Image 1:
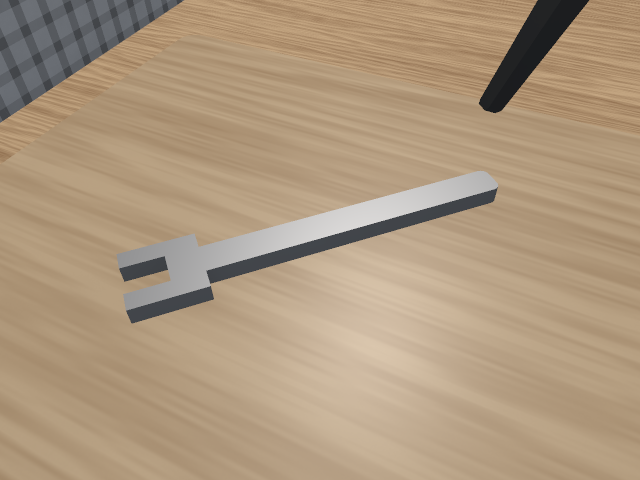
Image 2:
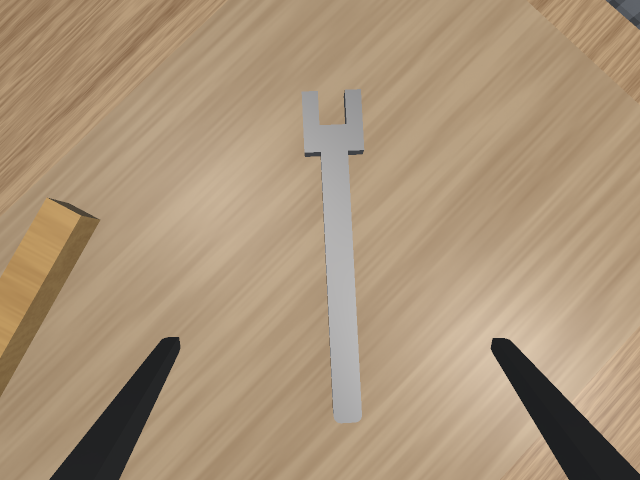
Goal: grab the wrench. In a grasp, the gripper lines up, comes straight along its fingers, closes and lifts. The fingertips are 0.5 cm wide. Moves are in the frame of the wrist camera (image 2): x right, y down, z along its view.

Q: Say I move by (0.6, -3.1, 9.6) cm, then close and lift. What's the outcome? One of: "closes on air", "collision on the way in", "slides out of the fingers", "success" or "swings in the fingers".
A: success

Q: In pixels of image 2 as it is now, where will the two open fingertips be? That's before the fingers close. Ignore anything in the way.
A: (250, 241) and (428, 242)

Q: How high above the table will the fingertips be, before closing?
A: 0.4 cm
